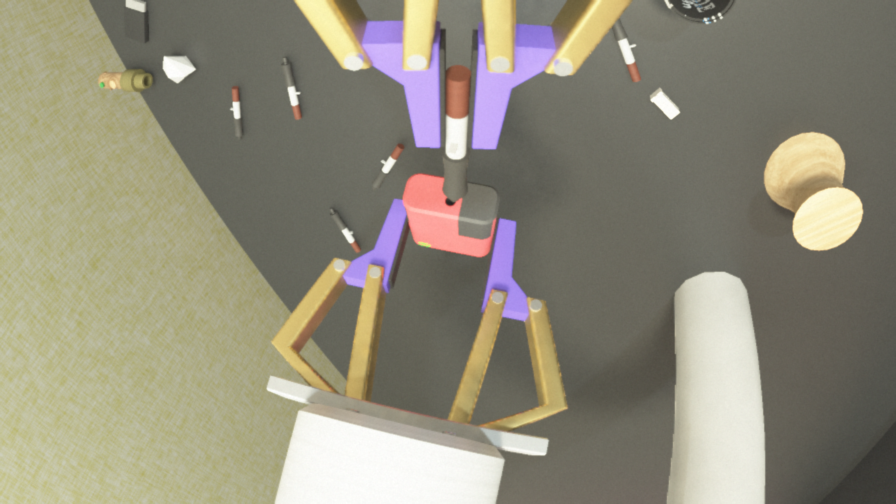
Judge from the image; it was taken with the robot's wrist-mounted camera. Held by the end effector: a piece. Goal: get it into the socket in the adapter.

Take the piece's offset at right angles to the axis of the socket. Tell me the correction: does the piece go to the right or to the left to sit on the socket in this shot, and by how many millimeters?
To the left, 1.6 millimeters
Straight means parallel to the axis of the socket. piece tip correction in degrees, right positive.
2
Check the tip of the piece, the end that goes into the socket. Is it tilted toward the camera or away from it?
Toward the camera
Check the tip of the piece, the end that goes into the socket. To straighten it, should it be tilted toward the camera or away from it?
Away from it
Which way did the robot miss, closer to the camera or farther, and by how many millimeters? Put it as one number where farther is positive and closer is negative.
-1.2 mm
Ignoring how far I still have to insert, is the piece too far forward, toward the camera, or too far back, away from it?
It's too far forward.
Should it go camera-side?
No.
